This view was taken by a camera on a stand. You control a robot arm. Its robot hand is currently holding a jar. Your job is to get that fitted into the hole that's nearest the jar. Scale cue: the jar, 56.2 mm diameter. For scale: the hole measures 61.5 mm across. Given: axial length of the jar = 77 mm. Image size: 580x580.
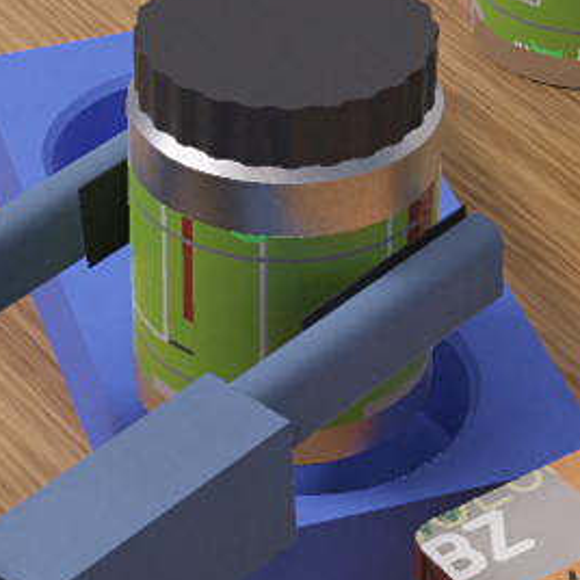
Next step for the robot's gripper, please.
Move the jar 5.6 mm right and 5.8 mm away from the camera. Then slide it straight in.
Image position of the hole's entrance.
(312, 383)
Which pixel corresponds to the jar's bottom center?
(282, 380)
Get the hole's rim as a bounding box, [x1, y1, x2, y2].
[154, 286, 470, 488]
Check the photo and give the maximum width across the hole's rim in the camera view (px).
317 px
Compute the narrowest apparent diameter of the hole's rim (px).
201 px
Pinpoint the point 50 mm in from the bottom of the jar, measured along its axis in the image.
(284, 159)
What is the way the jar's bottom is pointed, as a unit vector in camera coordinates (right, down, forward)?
[-0.03, 0.80, 0.60]
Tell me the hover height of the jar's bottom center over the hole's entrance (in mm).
5.5 mm
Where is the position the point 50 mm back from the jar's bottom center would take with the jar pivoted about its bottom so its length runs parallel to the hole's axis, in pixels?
(276, 164)
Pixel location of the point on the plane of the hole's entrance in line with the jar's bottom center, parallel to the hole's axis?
(283, 403)
